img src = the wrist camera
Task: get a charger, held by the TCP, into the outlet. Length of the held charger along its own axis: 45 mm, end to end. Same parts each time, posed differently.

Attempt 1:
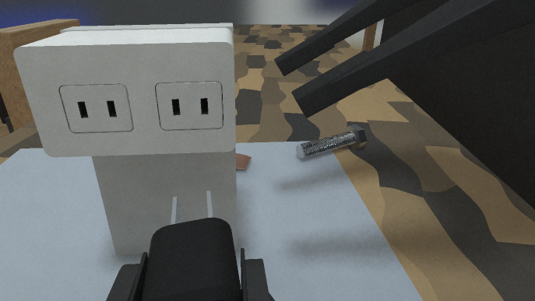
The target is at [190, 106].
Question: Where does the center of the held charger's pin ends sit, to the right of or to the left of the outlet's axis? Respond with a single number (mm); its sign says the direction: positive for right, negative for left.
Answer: 8.8
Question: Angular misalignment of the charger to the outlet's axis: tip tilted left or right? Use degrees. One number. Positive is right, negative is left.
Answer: -6.1
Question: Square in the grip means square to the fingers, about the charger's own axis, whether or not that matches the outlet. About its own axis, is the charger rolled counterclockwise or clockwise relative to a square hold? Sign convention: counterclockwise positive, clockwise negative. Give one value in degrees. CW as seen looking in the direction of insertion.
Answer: 5.0

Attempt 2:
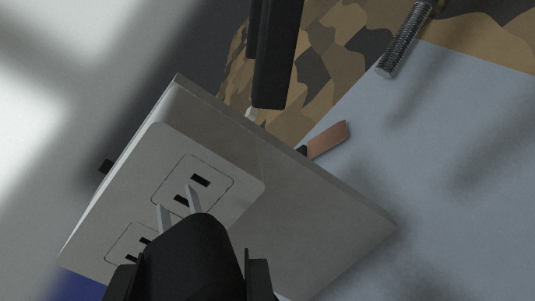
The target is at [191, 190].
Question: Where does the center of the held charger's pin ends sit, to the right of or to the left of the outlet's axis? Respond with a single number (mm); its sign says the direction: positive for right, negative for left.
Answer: -5.2
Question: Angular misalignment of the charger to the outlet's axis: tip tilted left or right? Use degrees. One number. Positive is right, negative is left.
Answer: -17.1
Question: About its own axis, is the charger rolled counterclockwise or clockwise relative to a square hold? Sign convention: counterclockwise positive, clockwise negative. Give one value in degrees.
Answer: 29.1

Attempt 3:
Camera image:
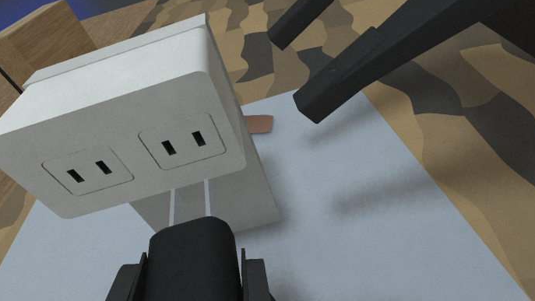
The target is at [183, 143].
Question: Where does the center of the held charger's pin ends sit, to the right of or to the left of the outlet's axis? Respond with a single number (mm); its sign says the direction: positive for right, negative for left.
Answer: 3.9
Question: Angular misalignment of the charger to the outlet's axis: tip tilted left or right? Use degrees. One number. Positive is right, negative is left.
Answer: -1.9
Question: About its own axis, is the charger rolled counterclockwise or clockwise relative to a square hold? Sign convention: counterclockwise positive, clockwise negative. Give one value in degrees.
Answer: 14.4

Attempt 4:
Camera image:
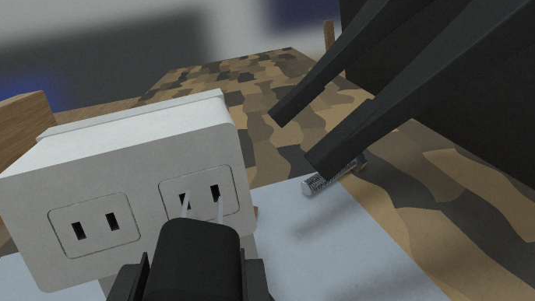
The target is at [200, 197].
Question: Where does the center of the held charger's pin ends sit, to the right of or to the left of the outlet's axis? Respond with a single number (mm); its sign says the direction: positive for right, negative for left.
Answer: 0.9
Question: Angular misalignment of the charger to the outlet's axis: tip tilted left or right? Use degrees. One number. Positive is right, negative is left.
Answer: 8.4
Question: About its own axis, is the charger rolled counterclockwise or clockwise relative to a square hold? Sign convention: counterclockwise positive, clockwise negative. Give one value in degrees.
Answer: -16.8

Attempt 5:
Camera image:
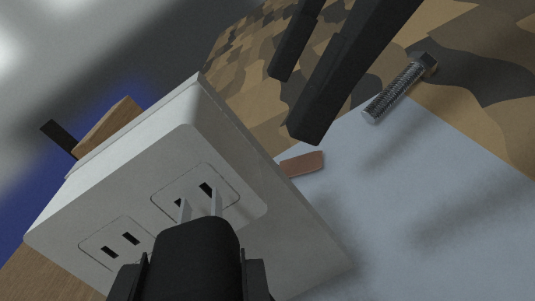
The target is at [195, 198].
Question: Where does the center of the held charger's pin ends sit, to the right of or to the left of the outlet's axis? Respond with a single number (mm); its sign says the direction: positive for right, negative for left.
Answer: 2.5
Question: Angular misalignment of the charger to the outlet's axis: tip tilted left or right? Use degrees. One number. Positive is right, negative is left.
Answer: 0.0
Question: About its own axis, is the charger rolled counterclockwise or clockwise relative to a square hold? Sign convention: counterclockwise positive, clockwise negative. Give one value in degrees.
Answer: 20.3

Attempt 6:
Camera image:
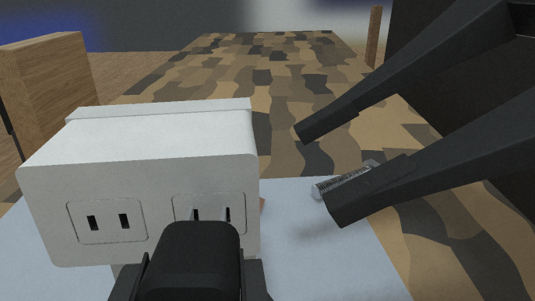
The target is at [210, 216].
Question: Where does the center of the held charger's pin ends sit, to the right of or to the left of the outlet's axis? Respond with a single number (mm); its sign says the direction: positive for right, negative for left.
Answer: -1.0
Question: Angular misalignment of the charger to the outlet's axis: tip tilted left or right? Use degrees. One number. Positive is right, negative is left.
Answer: 4.0
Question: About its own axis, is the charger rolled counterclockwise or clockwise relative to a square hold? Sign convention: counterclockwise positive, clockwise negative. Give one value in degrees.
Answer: -0.3
